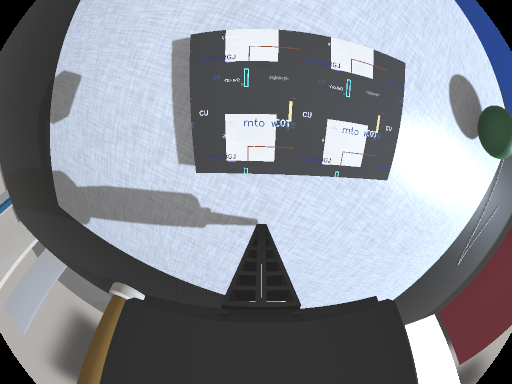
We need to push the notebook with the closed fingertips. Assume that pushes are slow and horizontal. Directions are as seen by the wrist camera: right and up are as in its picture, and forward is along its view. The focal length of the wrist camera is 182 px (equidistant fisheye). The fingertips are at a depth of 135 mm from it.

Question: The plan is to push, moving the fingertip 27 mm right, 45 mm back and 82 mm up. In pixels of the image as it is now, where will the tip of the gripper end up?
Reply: (310, 95)

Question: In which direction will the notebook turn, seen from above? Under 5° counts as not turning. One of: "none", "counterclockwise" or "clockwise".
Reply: none
